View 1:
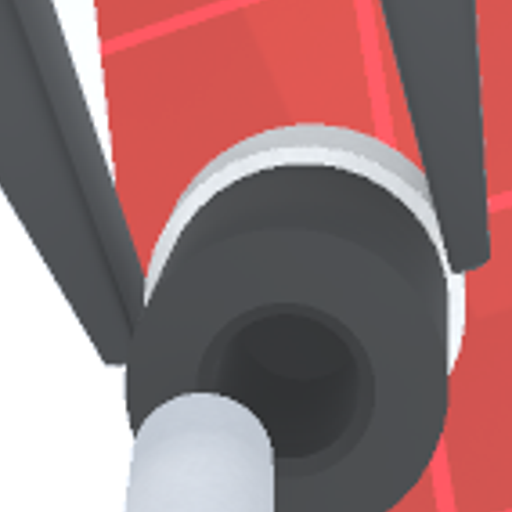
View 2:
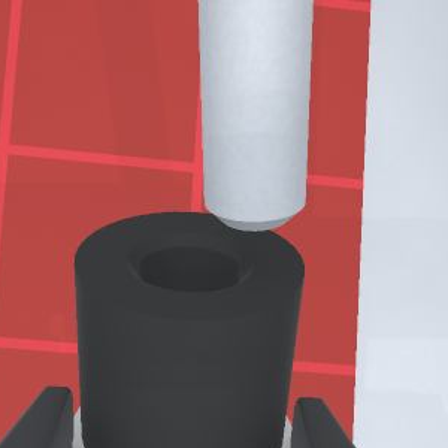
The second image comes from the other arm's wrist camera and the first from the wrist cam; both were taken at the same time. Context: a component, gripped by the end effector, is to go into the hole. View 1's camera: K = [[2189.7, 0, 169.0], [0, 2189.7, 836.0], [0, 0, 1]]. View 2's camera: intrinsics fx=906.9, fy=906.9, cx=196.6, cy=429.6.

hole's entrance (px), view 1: [285, 392]
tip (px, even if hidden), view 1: [202, 454]
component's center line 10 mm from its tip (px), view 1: [200, 495]
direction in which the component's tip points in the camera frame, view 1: [0.03, -0.48, 0.88]
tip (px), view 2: [254, 217]
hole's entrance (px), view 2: [189, 260]
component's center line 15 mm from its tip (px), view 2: [255, 87]
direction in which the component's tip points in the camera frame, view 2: [0.03, 0.81, 0.59]
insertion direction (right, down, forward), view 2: [-0.04, 0.79, 0.61]
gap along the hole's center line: 5.0 mm
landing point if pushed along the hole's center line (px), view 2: [251, 255]
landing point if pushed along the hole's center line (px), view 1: [208, 435]
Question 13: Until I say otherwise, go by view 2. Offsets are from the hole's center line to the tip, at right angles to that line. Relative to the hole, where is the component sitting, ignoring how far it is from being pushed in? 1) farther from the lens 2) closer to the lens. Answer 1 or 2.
1
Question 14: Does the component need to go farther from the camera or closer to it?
Closer to the camera, by 2.2 mm.
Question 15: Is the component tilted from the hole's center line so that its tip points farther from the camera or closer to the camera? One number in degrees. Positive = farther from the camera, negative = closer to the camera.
-1
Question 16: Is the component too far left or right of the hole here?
right
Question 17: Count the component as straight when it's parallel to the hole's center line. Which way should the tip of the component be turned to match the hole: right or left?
Left
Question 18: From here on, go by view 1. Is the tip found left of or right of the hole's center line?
left
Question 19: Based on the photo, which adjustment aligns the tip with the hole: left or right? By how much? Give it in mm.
5.4 mm right
